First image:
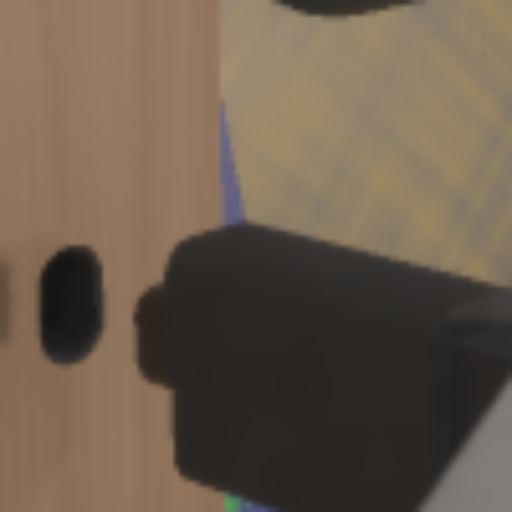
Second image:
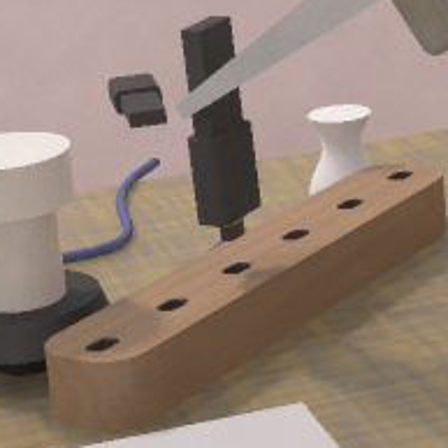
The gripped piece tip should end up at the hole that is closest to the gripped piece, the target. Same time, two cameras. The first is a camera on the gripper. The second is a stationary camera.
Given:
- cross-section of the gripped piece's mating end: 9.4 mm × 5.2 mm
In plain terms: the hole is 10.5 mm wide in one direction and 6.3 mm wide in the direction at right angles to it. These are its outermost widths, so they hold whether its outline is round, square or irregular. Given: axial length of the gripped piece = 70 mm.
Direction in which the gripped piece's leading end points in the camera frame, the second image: [0.12, 0.96, 0.26]
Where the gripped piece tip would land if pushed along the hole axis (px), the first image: [72, 301]
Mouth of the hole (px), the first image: [71, 305]
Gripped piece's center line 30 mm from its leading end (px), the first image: [424, 413]
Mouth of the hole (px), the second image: [236, 268]
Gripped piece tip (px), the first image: [157, 332]
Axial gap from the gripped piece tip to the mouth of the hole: 11 mm
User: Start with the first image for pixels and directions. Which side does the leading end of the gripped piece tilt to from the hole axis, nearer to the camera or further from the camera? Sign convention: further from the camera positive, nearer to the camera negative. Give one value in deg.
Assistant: 1
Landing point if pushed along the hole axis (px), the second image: [236, 268]
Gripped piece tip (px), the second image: [233, 236]
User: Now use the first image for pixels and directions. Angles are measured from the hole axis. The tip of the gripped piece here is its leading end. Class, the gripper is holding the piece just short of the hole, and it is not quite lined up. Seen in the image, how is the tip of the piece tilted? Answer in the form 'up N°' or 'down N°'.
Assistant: down 2°
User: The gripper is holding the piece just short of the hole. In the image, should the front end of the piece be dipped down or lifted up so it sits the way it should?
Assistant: up
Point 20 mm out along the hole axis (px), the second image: [231, 208]
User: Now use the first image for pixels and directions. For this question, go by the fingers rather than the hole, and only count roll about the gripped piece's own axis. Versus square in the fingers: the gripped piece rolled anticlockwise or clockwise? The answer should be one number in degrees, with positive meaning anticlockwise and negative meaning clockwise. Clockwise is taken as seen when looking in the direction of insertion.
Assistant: -6
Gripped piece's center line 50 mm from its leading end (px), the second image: [213, 85]
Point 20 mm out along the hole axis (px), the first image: [234, 365]
